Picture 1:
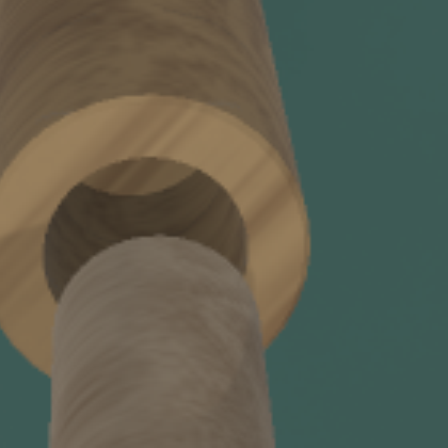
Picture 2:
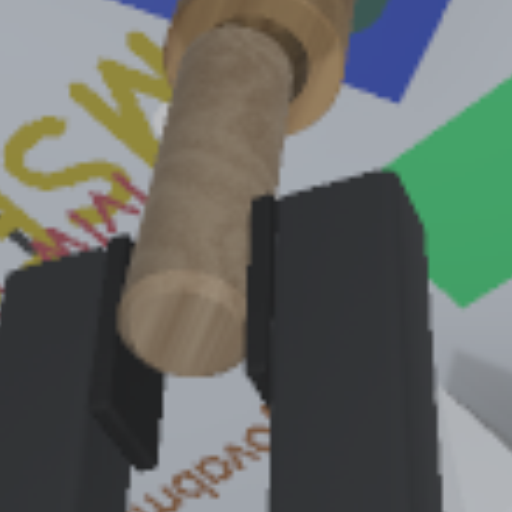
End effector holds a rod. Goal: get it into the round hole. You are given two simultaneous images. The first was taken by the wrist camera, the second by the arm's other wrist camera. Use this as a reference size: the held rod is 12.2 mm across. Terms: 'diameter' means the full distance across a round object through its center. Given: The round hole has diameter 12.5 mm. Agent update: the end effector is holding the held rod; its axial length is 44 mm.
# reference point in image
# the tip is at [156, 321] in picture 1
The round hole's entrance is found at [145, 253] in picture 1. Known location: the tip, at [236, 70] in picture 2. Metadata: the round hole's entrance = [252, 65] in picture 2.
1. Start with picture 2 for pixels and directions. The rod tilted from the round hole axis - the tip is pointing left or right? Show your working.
Tip at [236, 70]
30 mm back along its center line: [204, 238]
If it were straight, that would be at [193, 235]
The difference has a component of 10.7 px right
At about 10.78 px/mm, that's 10.7 / 10.78 = 1.0 mm
Its rear end leans asin(1.0 / 30) = 2° that way, so its tip points left
Answer: Left
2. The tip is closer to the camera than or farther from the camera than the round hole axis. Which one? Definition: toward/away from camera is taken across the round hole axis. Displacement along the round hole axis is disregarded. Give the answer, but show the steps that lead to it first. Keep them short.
Picture 2: tip at [236, 70], round hole at [252, 65]
Picture 1: tip at [156, 321], round hole at [145, 253]
Let g be the gap along the axis, d the offset away from picture 2's camera, and s the offset to the right in picture 2
s ≈ -1.6 mm
In picture 2 it looks 0.9 mm out along the axis: 0.52 g + 0.85 d + 0.01 s = 0.9
In picture 1 it looks 3.8 mm out along the axis: 0.49 g - 0.66 d - 0.57 s = 3.8
Solving: g = 4.0 mm, d = -1.4 mm
Answer: Closer
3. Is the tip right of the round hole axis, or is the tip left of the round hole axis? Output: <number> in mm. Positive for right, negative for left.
-1.6
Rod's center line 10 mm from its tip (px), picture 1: [160, 416]
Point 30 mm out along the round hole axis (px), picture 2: [213, 226]
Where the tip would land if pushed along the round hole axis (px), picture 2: [241, 51]
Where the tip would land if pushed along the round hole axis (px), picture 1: [152, 285]
